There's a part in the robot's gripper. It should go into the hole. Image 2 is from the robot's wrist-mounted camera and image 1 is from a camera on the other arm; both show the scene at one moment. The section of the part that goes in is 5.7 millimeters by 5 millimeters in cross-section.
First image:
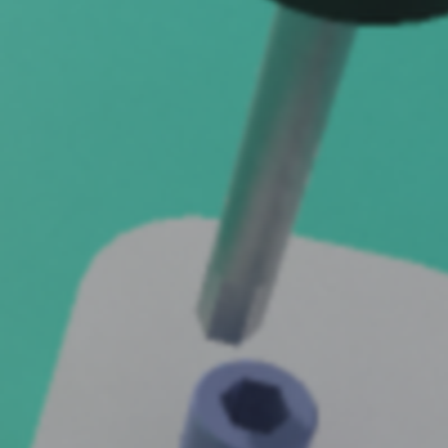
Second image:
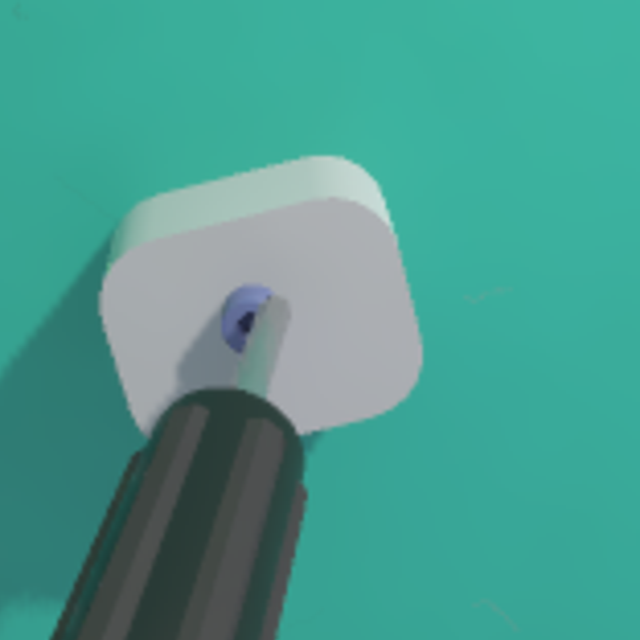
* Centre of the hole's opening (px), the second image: (252, 327)
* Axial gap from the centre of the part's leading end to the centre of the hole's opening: 4.1 mm
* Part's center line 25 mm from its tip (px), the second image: (254, 373)
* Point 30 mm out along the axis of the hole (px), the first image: (329, 153)
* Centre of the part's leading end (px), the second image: (275, 308)
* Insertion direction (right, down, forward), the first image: [-0.06, 0.65, 0.76]
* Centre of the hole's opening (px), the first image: (255, 405)
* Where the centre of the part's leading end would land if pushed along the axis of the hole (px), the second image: (275, 300)
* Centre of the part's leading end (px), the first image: (227, 321)
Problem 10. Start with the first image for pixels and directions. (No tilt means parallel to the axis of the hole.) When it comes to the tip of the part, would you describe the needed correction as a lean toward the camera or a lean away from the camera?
Toward
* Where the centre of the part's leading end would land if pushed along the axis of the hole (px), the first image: (219, 351)
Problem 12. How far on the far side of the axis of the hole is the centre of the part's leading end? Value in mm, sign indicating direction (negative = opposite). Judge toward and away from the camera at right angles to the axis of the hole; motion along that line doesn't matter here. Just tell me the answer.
4.8
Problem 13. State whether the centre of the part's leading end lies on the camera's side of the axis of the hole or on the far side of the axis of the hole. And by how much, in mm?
4.8 mm to the far side
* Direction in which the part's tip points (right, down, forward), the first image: [-0.03, 0.52, 0.85]
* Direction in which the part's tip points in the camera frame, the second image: [0.16, -0.38, 0.91]
